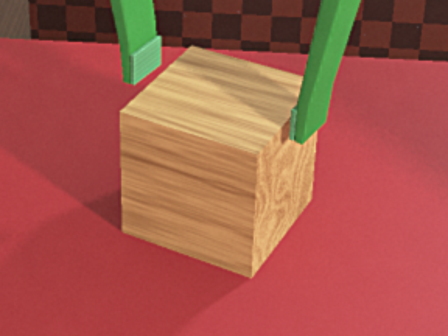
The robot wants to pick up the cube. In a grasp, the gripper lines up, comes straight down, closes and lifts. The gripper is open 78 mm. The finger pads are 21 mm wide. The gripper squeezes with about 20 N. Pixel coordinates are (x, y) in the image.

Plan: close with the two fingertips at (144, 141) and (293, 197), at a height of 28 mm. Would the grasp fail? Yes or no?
No
